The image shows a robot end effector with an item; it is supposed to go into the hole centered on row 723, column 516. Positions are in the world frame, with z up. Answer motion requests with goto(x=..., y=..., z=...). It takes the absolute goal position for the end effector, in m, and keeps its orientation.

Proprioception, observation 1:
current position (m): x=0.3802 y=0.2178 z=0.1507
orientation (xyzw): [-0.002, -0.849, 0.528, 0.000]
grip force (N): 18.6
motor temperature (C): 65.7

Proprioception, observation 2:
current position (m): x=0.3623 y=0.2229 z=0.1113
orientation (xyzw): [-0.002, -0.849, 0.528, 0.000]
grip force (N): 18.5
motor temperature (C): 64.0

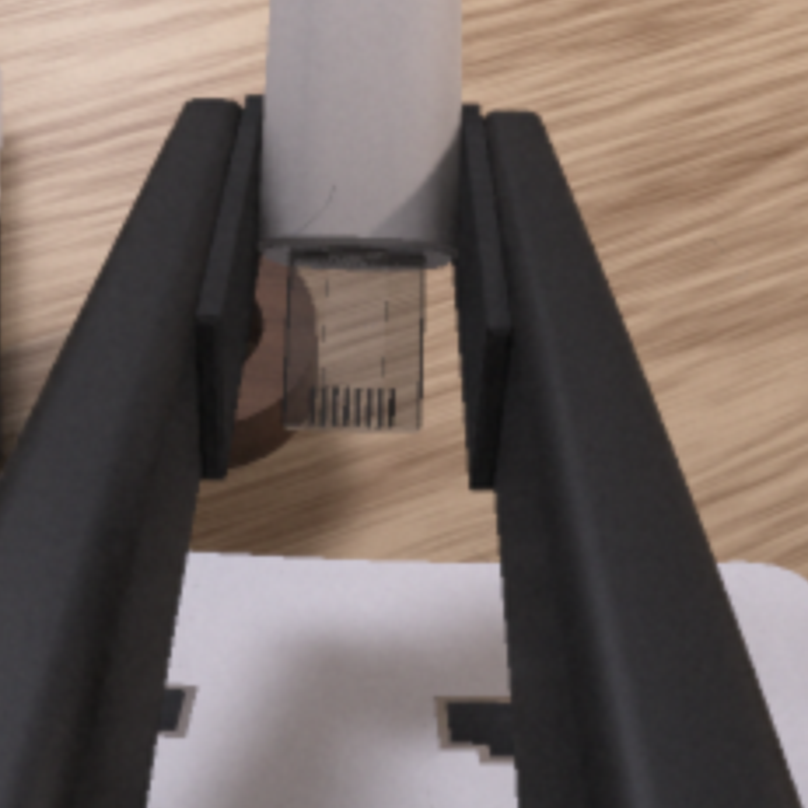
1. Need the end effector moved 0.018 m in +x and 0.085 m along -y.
goto(x=0.3803, y=0.1379, z=0.1113)
